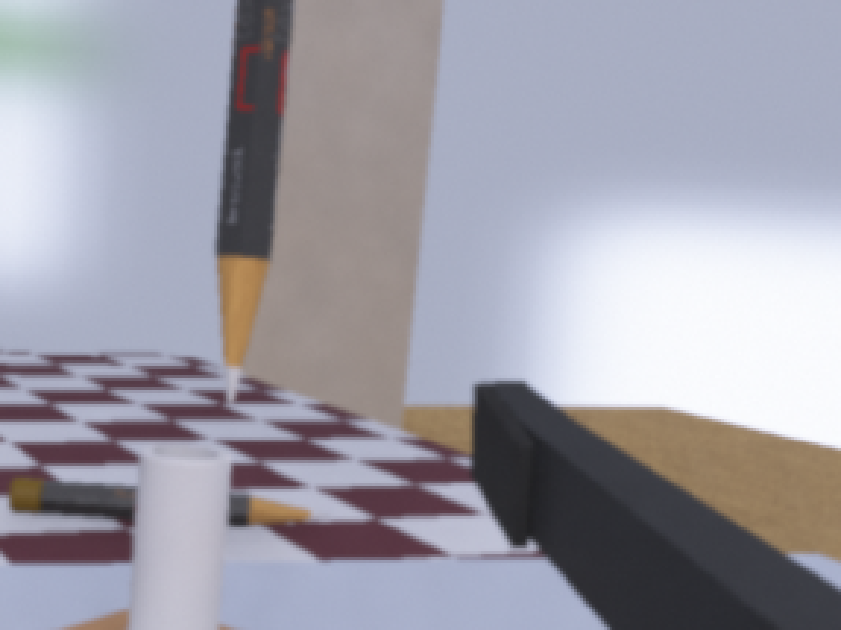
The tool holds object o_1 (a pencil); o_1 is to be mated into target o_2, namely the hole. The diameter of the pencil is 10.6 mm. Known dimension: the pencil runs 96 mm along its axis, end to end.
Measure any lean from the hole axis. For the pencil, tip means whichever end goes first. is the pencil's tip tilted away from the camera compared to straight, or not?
no

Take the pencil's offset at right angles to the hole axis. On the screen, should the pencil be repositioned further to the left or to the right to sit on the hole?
It should be repositioned further to the left.

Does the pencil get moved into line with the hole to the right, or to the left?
left
